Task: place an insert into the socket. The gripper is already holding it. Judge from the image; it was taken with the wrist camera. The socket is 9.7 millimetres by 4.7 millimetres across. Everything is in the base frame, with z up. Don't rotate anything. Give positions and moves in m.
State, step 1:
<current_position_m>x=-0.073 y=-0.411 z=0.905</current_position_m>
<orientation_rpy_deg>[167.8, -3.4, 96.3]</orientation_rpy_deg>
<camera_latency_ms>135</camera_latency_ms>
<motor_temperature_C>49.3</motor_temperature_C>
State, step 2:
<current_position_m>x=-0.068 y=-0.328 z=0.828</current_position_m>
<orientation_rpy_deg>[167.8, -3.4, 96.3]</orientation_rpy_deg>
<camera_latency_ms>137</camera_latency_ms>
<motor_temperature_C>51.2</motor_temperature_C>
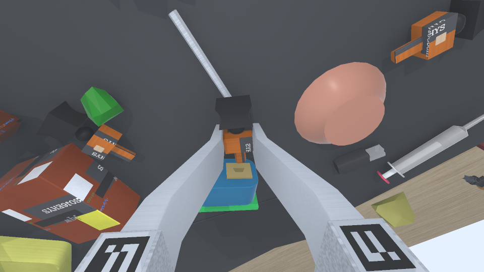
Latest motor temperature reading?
51.2 C

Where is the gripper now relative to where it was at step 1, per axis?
x=0.005 y=0.083 z=-0.077
